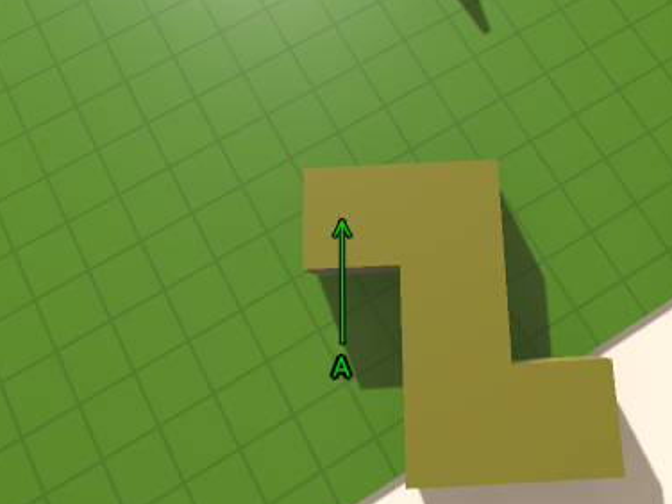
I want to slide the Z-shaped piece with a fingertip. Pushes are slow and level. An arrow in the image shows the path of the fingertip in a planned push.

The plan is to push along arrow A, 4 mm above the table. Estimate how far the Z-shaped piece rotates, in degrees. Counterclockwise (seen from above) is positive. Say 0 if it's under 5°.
-21
